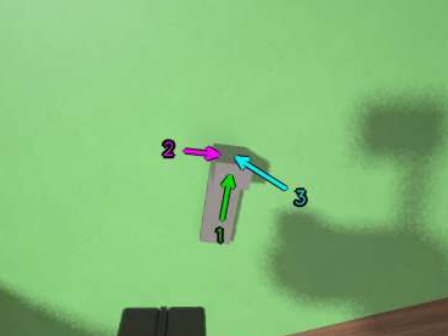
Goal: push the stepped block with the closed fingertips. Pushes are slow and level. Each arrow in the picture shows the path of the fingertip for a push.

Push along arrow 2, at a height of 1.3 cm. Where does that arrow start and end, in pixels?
From (185, 150) to (217, 154)

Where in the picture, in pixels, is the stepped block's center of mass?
(225, 186)

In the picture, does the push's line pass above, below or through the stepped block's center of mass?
Above it

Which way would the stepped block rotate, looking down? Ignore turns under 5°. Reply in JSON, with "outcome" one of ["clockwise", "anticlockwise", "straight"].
{"outcome": "clockwise"}
